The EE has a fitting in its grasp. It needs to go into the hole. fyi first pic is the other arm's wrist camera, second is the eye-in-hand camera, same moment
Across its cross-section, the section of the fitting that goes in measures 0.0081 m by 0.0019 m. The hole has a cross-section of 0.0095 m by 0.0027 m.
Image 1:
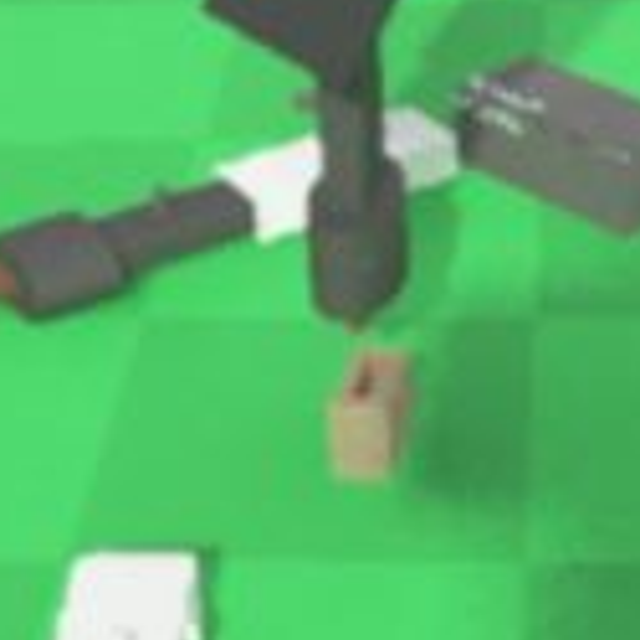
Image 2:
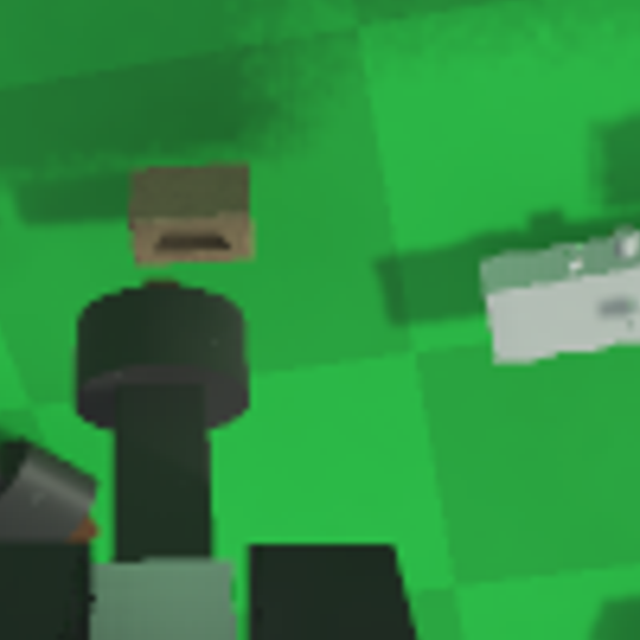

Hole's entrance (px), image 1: (370, 377)
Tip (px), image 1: (362, 325)
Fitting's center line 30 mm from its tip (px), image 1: (350, 99)
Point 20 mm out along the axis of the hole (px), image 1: (361, 229)
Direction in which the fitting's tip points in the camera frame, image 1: [0.01, 0.81, 0.58]
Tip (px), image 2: (160, 283)
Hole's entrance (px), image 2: (191, 242)
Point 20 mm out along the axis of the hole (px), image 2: (189, 370)
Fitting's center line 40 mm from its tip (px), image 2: (162, 573)
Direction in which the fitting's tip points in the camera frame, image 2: [-0.02, -0.62, 0.78]
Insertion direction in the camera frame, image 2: [0.01, -0.64, 0.77]
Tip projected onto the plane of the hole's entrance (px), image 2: (161, 254)
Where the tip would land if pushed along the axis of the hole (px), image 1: (365, 360)
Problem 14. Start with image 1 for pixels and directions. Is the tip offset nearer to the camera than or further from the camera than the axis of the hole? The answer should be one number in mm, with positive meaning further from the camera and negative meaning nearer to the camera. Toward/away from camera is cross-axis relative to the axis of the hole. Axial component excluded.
3.8
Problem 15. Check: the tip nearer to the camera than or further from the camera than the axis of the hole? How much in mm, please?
Further, 3.8 mm
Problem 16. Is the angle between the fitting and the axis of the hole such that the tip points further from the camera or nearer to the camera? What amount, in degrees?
Further, 2 deg
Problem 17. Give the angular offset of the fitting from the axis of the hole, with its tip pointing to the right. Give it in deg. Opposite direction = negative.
-1
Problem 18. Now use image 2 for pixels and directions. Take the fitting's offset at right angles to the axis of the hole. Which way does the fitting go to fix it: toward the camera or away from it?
Toward the camera, 1.9 mm.
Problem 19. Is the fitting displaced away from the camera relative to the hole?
Yes
